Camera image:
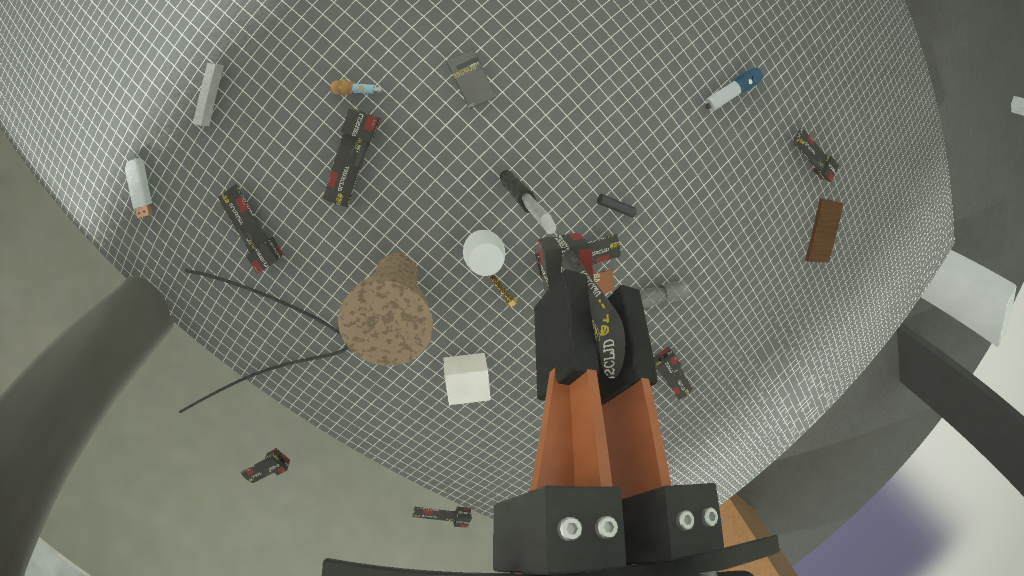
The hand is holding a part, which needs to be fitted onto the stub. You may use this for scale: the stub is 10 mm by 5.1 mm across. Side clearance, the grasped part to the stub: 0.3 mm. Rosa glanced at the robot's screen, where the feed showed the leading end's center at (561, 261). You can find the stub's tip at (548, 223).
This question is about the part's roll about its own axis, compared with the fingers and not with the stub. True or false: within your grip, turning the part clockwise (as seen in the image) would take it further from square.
False
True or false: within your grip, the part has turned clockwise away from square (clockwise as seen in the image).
False
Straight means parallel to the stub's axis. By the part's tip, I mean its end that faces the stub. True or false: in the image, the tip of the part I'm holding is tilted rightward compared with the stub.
True
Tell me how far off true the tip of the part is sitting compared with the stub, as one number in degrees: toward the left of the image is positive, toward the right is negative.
-5°
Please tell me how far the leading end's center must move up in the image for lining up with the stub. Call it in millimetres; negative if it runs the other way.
6.3
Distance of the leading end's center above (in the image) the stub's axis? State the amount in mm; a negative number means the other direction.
-6.3
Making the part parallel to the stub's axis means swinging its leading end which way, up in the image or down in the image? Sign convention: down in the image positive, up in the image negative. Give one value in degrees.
-3
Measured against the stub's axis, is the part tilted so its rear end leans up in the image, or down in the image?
Up
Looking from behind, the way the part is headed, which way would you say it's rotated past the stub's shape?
Clockwise.
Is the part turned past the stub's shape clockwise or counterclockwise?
clockwise
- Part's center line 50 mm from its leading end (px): (596, 319)
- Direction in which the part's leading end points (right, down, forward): [-0.08, -0.37, 0.92]
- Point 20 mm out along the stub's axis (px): (560, 237)
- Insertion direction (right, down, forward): [-0.16, -0.41, 0.90]
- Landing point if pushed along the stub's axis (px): (543, 237)
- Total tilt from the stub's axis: 5°
